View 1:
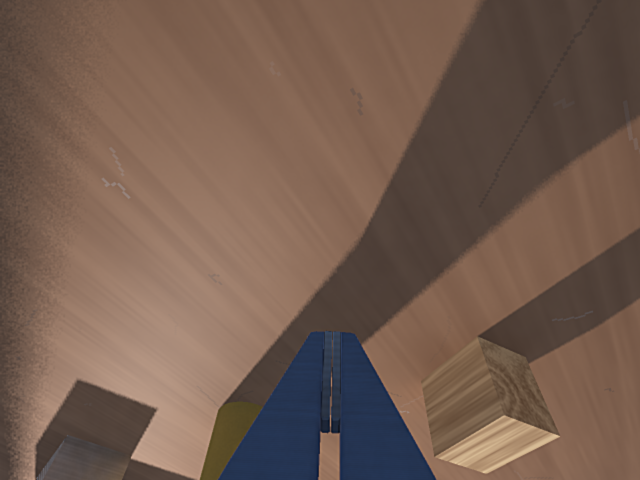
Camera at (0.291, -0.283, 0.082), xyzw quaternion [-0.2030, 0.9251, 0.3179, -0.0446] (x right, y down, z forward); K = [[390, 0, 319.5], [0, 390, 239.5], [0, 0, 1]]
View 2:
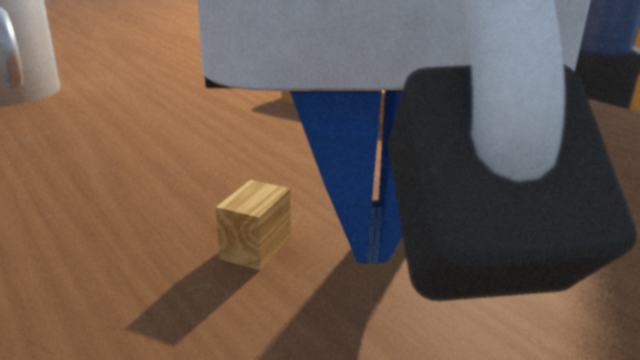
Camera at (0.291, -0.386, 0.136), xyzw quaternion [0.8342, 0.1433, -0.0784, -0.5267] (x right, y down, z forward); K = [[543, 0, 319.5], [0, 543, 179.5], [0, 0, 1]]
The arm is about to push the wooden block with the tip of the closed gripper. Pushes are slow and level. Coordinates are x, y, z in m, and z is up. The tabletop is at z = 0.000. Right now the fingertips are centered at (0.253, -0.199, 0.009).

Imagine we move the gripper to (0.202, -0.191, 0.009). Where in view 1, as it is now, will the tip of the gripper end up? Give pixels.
(462, 398)

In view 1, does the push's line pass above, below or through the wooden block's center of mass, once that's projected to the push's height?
Below it

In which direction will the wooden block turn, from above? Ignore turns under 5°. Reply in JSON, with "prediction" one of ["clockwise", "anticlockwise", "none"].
{"prediction": "anticlockwise"}

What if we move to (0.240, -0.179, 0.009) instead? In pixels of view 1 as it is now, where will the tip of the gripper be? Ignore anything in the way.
(342, 384)

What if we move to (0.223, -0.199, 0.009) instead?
(421, 367)
